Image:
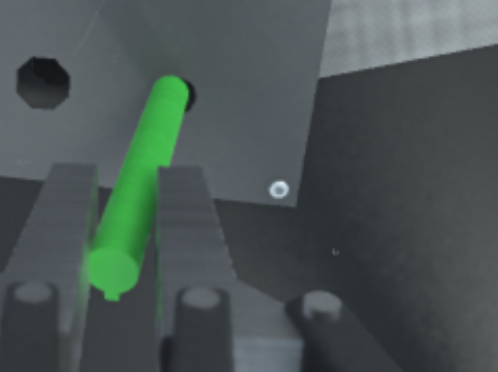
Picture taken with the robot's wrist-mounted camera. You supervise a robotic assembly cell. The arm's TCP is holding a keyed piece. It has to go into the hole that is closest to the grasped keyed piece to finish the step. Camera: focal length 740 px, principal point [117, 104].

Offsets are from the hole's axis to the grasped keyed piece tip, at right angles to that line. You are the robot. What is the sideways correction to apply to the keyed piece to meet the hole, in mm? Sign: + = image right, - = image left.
+1.8 mm

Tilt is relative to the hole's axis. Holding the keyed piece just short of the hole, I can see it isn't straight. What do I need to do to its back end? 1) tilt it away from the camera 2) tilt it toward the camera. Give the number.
2

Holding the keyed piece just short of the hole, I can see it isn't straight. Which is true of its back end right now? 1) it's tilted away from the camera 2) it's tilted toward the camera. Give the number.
1

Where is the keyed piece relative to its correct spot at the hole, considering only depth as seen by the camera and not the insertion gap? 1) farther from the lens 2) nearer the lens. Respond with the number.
2

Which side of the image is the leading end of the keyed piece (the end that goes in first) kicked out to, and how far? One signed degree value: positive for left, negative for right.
-6°
